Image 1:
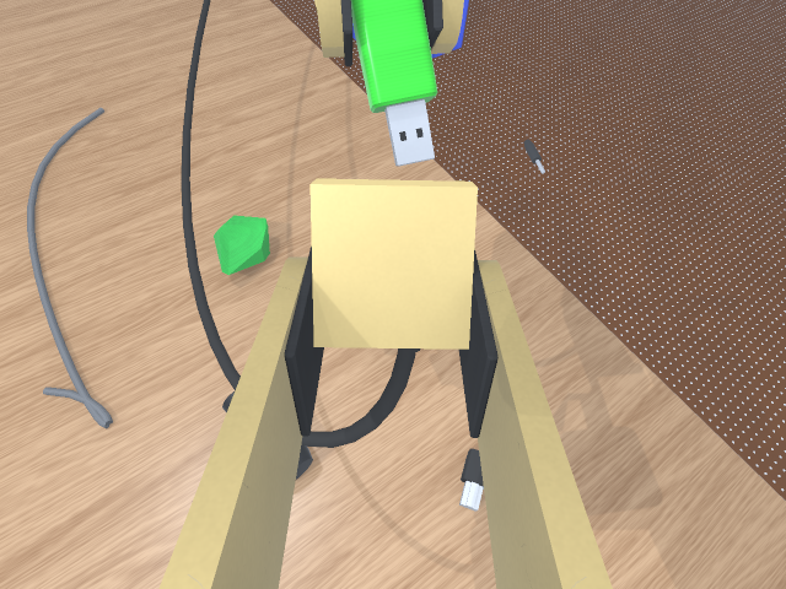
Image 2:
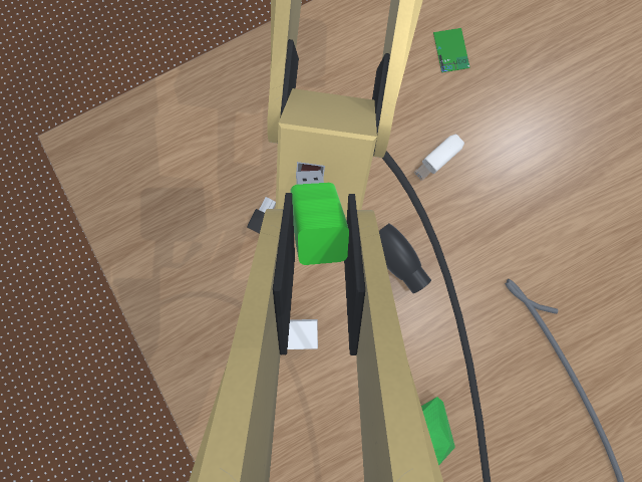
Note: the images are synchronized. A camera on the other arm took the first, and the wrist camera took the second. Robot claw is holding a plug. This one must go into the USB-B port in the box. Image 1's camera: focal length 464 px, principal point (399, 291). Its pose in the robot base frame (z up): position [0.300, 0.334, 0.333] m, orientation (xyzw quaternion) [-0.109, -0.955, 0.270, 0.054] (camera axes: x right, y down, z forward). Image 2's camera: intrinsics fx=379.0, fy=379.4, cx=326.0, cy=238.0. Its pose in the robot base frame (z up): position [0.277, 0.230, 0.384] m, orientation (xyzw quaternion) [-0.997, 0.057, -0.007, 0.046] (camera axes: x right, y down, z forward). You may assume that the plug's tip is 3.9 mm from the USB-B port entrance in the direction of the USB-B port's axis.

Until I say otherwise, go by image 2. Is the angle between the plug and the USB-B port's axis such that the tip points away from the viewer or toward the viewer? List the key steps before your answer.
Tip at (308, 180)
30 mm back along its center line: (321, 235)
If it were straight, that would be at (296, 239)
The difference has a component of 6.2 px toward the viewer
At about 2.85 px/mm, that's 6.2 / 2.85 = 2.2 mm
Its rear end leans asin(2.2 / 30) = 4° that way, so its tip points away from the viewer
Answer: Away
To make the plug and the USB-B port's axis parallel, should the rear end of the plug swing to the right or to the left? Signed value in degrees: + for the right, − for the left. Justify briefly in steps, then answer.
Tip at (308, 180)
30 mm back along its center line: (321, 235)
If it were straight, that would be at (296, 239)
The difference has a component of 23.5 px to the right
At about 3.73 px/mm, that's 23.5 / 3.73 = 6.3 mm
Its rear end leans asin(6.3 / 30) = 12° that way, so its tip points to the left
Answer: -12
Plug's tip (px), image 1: (414, 162)
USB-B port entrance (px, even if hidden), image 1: (413, 181)
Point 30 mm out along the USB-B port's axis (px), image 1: (416, 30)
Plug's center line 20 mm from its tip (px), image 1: (395, 63)
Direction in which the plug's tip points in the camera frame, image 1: [0.20, 0.94, 0.27]
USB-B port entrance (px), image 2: (309, 174)
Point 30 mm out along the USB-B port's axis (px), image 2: (298, 230)
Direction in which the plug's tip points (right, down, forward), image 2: [-0.15, -0.61, 0.78]
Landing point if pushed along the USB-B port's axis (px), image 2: (309, 174)
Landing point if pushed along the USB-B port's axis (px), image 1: (413, 181)
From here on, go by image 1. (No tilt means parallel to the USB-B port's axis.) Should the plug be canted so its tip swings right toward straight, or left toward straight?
Left
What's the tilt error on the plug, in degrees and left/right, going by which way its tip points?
12° right
